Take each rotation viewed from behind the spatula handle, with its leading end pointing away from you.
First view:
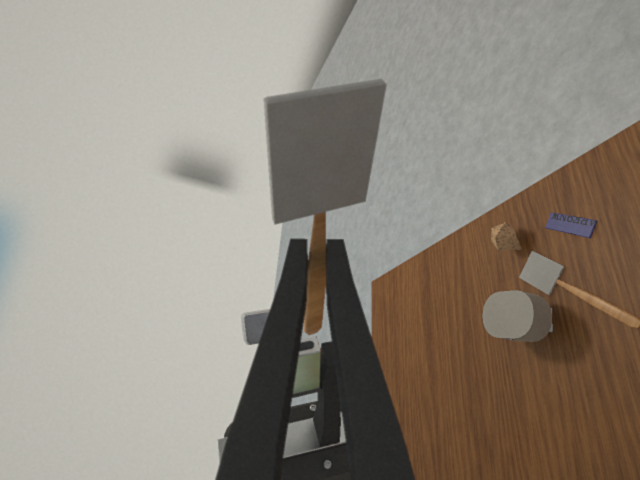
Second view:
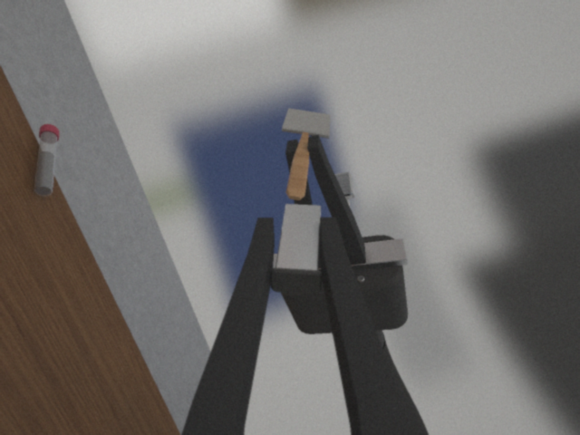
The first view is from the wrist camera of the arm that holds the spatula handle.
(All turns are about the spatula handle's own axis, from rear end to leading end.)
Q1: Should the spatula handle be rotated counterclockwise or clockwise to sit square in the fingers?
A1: Clockwise
